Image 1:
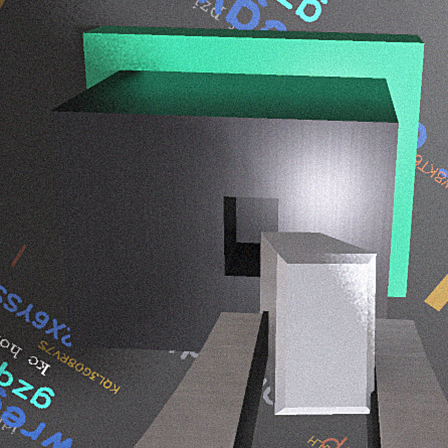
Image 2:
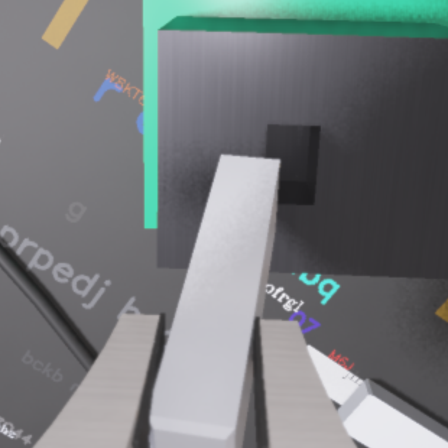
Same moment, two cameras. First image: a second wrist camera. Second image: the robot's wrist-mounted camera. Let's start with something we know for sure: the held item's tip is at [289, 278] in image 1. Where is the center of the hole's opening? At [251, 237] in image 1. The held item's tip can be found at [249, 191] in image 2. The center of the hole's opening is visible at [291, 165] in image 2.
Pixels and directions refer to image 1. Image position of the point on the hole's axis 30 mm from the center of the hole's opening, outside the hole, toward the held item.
[229, 307]
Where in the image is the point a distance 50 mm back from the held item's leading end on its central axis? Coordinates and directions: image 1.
[320, 325]
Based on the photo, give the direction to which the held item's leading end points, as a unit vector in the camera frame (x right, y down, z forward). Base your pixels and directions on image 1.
[-0.10, 0.01, 1.00]
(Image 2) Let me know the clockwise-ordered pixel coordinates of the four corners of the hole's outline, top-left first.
[267, 124], [320, 125], [314, 205], [263, 203]
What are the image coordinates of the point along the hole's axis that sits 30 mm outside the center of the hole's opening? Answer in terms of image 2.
[305, 213]
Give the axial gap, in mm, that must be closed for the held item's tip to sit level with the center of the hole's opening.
18.6 mm
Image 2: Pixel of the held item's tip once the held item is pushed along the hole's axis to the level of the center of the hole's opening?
[248, 164]
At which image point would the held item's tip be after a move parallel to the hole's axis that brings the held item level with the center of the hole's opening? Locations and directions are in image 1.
[295, 238]
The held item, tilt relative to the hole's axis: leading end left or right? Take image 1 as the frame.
Left
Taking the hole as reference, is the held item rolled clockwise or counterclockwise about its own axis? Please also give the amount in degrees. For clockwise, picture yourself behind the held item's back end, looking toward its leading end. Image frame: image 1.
0 deg
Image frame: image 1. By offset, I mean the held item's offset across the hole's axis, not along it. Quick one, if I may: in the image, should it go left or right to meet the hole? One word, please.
left
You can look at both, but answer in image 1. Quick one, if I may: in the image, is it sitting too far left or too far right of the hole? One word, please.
right
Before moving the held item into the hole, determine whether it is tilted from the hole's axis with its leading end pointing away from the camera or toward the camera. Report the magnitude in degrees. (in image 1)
Away, 21 deg
